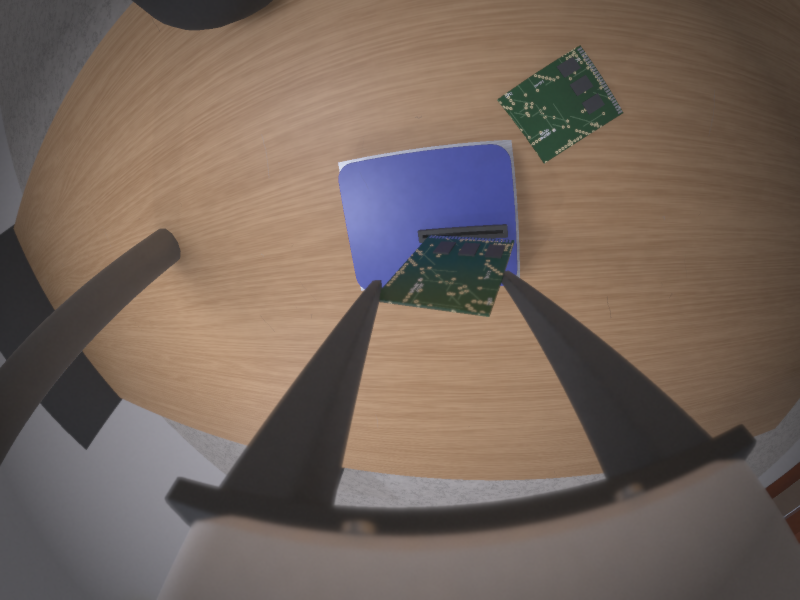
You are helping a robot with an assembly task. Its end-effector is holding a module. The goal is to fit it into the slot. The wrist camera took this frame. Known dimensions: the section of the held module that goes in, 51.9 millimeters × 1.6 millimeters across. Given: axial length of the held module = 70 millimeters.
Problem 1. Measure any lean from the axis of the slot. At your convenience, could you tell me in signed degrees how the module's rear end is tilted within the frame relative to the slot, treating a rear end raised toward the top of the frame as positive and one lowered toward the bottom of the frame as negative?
-12°
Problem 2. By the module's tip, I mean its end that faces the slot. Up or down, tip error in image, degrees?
Up 12°
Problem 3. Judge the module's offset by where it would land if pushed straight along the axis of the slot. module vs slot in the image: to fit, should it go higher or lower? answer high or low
low
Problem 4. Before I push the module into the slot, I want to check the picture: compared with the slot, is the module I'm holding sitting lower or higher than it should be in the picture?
higher
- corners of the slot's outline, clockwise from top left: (422, 235), (503, 229), (503, 233), (422, 238)
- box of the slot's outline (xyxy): [422, 229, 503, 238]
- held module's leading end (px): (470, 238)
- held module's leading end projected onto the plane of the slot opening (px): (471, 232)
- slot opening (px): (462, 233)
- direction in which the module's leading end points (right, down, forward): [0.43, -0.56, 0.71]
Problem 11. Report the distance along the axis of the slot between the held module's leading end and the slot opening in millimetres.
Can't tell exactly from nearly end-on: probably 2 to 24 mm. A side view would help.
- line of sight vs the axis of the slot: 12°
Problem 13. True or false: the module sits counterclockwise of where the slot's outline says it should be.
False.
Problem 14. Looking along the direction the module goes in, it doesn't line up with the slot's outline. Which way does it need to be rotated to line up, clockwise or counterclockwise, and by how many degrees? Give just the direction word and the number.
counterclockwise 2
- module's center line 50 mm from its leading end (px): (442, 282)
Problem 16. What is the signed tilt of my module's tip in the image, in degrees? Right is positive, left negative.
12°
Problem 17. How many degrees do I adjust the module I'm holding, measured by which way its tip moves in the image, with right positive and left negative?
-12°
